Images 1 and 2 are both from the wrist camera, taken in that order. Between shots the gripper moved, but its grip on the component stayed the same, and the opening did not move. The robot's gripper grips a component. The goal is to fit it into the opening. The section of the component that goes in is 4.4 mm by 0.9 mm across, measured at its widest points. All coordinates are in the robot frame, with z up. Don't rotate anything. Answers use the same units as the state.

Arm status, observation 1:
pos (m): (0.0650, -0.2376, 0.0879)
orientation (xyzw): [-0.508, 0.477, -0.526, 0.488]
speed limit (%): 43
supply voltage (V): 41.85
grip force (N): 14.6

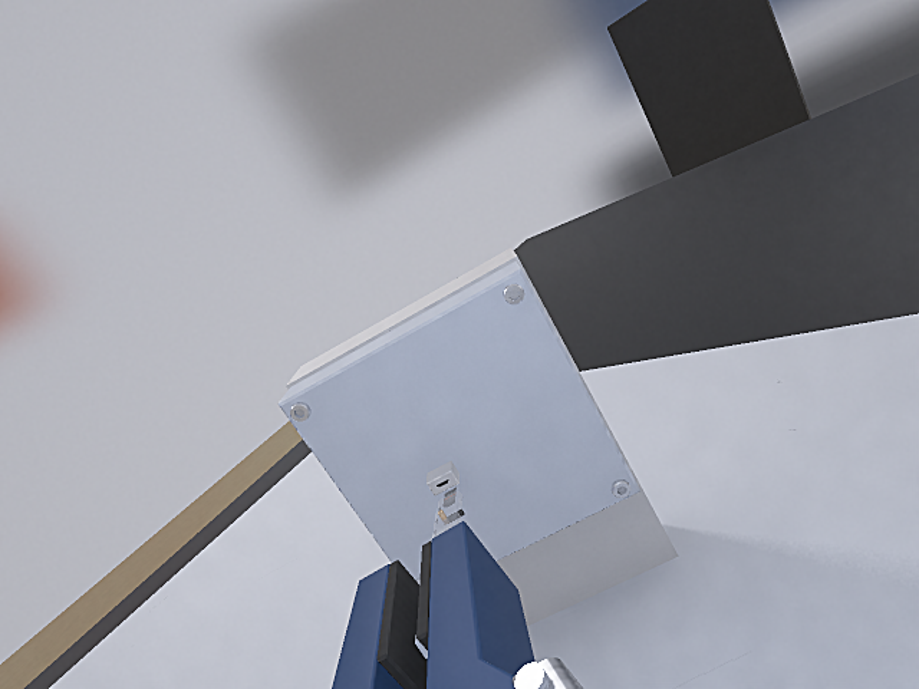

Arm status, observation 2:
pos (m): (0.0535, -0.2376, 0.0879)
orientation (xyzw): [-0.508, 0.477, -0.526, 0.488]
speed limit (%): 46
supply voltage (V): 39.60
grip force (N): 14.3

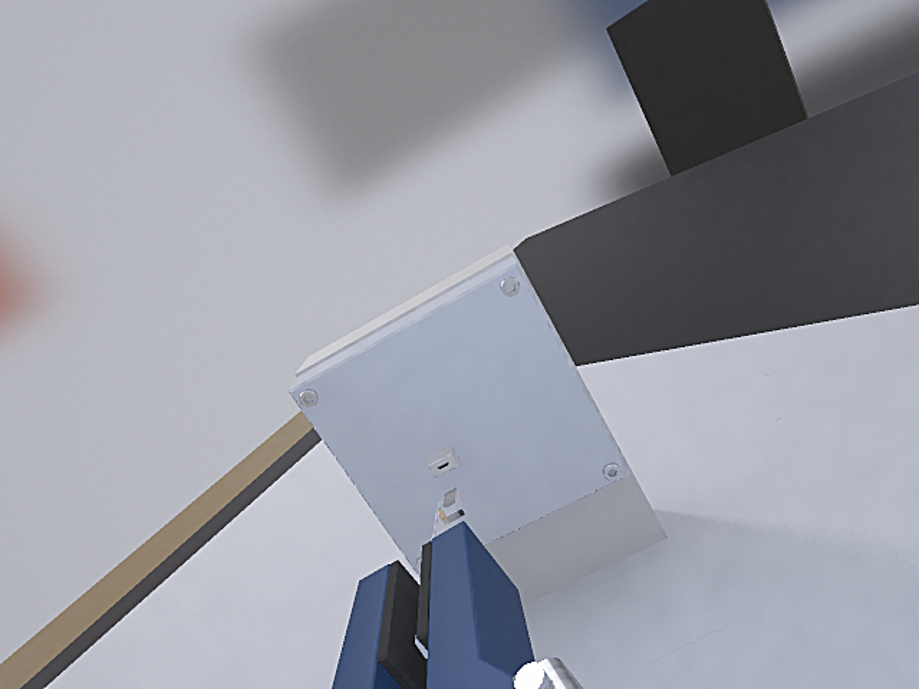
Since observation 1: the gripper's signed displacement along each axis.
(-0.0115, 0.0000, 0.0000)
